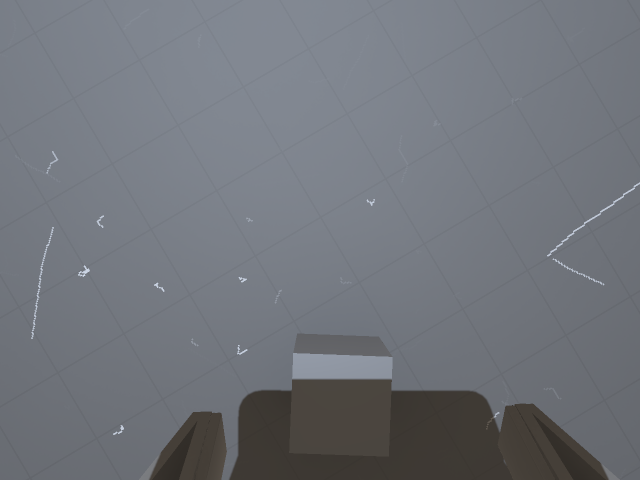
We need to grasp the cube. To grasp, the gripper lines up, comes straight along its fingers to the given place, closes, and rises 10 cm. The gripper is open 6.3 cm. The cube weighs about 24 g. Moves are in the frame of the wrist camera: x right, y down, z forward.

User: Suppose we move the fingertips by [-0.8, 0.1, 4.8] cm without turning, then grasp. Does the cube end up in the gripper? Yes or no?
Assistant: Yes

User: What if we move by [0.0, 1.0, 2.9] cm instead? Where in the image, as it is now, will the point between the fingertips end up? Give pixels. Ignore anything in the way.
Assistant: [353, 421]

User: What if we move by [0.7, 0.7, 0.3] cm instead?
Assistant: [392, 453]

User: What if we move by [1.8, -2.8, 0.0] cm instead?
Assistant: [440, 305]
